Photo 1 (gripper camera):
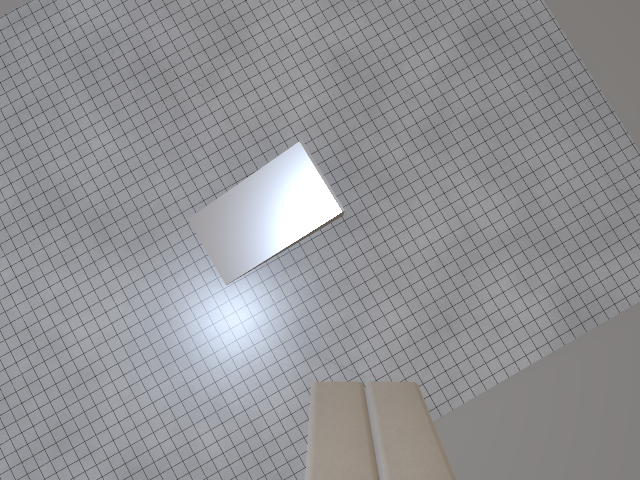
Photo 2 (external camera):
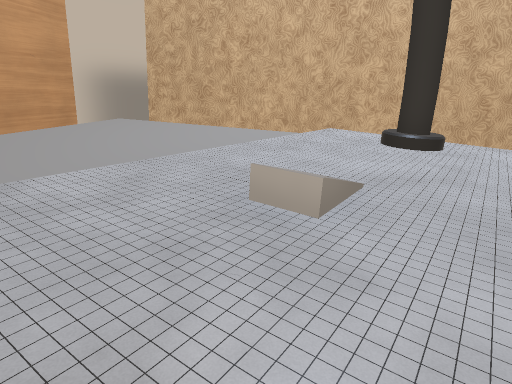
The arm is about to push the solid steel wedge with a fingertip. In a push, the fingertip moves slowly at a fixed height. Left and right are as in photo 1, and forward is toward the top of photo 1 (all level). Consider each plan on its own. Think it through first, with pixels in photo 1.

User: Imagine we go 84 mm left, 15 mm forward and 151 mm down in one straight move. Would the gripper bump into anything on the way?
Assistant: Path of the gripper's tip: (363, 397) to (211, 296)
Height above the table: 165 mm to 14 mm
Nothing is in the way.
Answer: No.

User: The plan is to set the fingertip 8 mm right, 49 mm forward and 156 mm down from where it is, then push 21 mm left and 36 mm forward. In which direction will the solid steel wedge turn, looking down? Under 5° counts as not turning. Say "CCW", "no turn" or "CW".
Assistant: Center of mass: (279, 206)
Path: (353, 245) to (321, 192)
Looking along the push, its line passes 29 mm right of the center of mass.
Pushing on the right turns it counterclockwise.
Answer: CCW

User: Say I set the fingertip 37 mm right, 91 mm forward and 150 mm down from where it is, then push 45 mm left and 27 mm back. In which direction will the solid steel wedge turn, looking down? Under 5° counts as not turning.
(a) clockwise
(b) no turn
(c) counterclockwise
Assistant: Center of mass: (279, 206)
Path: (398, 180) to (330, 220)
Looking along the push, its line passes 26 mm left of the center of mass.
Pushing on the left turns it clockwise.
Answer: a

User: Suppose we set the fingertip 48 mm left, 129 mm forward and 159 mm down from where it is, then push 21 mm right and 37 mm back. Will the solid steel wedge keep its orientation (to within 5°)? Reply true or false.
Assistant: Center of mass: (279, 206)
Path: (270, 129) to (301, 182)
Looking along the push, its line passes 21 mm left of the center of mass.
Pushing on the left turns it clockwise.
Answer: false

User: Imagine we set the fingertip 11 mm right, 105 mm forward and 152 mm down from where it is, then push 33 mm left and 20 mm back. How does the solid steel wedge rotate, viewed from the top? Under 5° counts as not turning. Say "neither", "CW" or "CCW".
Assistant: Center of mass: (279, 206)
Path: (357, 160) to (306, 190)
The line of the push goes through the center of mass.
That leaves almost no lever to turn it.
Answer: neither
